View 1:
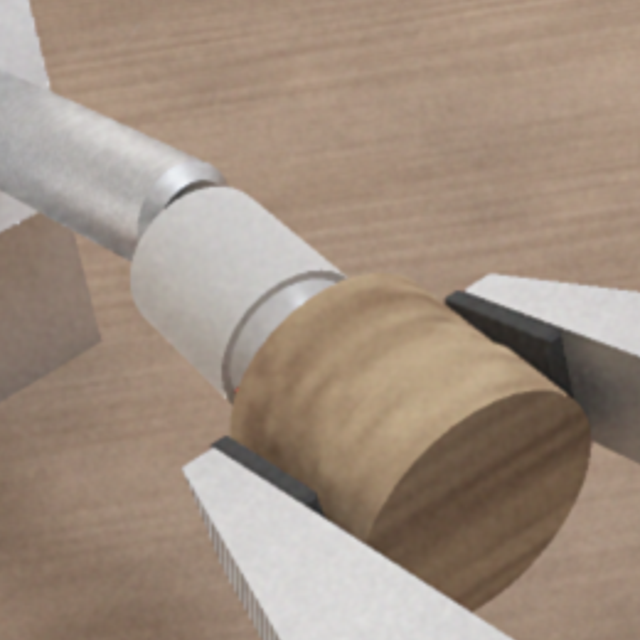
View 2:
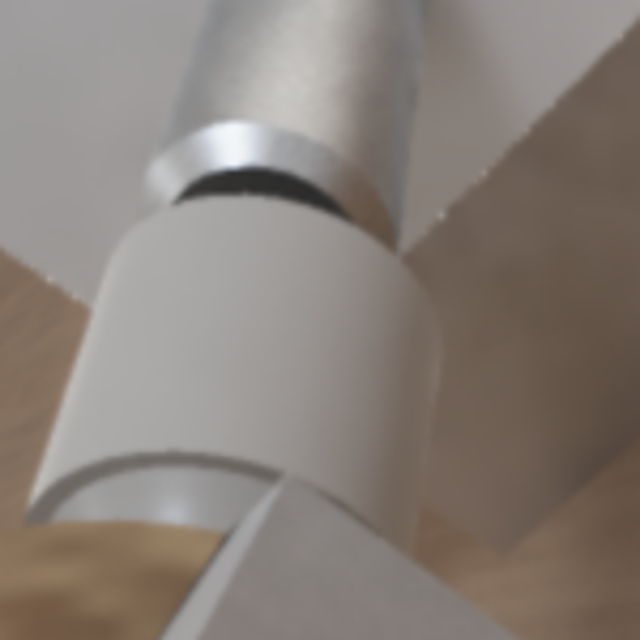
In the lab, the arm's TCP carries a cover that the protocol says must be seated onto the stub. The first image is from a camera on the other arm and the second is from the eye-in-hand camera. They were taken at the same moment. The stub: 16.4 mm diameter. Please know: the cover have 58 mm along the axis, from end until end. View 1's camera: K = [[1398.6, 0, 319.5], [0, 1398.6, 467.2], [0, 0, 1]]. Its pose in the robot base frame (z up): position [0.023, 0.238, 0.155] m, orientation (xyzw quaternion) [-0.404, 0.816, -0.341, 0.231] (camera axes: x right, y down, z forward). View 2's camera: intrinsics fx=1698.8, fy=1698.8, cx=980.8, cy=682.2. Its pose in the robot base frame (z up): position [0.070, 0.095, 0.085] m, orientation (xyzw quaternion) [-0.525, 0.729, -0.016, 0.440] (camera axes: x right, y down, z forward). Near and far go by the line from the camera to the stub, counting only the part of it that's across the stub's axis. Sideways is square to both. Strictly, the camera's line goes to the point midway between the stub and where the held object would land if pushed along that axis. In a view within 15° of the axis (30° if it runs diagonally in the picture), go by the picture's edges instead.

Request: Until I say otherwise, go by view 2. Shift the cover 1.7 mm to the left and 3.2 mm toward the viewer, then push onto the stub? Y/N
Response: No. Tilt the cover's back end 11 deg toward the viewer, pivoting on its leading end. Then make that move, and push it straight on.
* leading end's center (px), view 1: (199, 259)
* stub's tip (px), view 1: (194, 226)
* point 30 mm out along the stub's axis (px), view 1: (355, 306)
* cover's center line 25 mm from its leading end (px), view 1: (305, 356)
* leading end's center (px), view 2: (278, 323)
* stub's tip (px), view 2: (266, 253)
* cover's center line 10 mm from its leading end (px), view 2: (254, 427)
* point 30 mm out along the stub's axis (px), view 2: (203, 523)
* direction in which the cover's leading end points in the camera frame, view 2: [-0.10, -0.79, 0.61]
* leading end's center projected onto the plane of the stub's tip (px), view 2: (283, 301)
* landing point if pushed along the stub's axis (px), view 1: (185, 251)

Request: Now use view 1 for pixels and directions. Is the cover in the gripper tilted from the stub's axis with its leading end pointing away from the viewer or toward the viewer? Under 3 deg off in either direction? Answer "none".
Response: away

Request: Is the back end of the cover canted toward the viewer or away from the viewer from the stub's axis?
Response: toward
